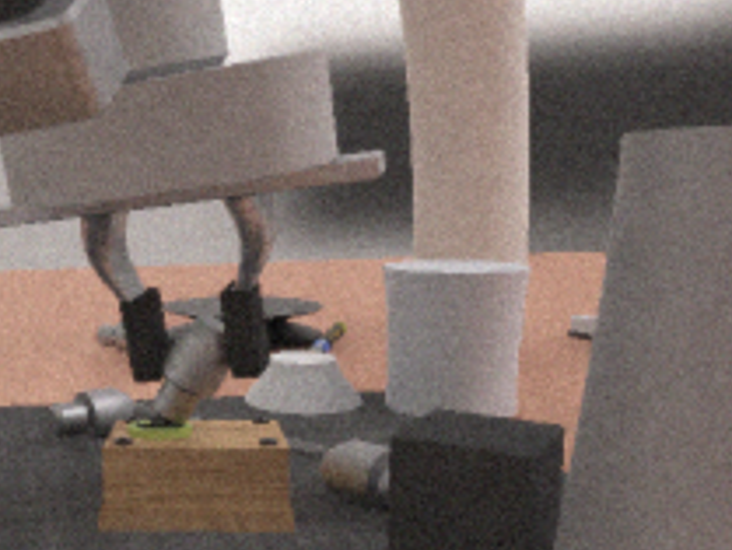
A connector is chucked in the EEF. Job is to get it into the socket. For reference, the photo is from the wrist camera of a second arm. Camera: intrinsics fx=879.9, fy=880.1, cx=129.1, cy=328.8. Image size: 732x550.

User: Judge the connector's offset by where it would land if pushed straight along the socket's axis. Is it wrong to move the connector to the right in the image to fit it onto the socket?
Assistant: Yes

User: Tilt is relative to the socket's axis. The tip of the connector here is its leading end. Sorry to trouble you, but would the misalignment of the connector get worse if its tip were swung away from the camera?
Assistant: Yes

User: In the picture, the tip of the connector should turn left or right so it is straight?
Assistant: right

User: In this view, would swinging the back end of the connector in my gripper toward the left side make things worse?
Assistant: No

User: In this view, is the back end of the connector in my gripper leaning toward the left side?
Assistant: No
